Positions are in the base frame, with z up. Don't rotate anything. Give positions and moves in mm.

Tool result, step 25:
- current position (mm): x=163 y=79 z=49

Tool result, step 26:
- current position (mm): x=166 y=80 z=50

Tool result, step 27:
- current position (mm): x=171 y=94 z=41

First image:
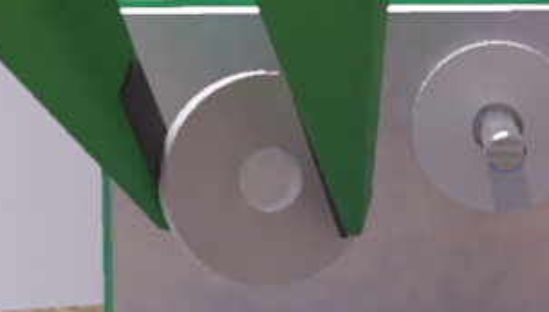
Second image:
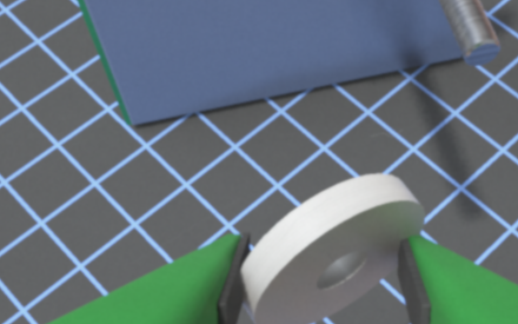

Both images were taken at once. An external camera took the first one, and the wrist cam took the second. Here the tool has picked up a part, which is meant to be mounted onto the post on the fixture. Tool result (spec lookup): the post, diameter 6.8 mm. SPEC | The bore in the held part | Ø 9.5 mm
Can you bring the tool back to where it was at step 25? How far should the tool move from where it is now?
x=-8 y=-15 z=8
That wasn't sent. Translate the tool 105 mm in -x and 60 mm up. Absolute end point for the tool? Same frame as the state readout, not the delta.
x=66 y=94 z=101
